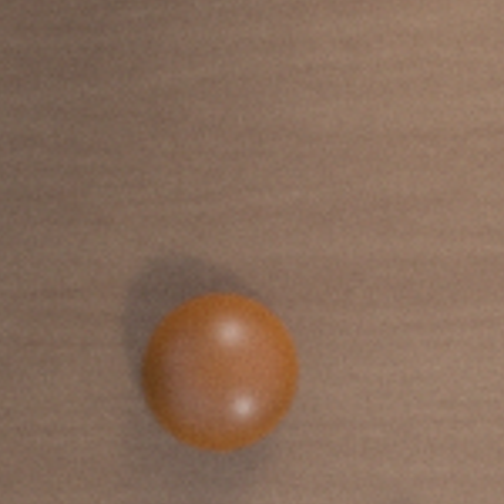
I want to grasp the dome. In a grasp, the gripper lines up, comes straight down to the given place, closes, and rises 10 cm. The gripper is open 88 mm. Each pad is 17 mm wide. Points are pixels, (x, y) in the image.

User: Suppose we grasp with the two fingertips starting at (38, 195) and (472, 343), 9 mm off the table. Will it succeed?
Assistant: No
